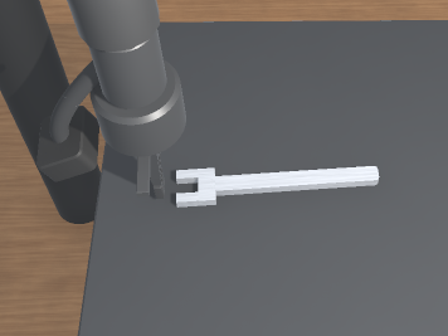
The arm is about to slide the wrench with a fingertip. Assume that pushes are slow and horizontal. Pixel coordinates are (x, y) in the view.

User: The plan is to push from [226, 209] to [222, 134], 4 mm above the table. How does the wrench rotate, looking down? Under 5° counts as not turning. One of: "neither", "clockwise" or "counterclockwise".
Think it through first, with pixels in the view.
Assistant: In the view, it goes mostly up.
The center of mass is at [268, 182].
The push's line passes left of the center of mass.
Pushing up, left of the center of mass, turns it clockwise.
Answer: clockwise
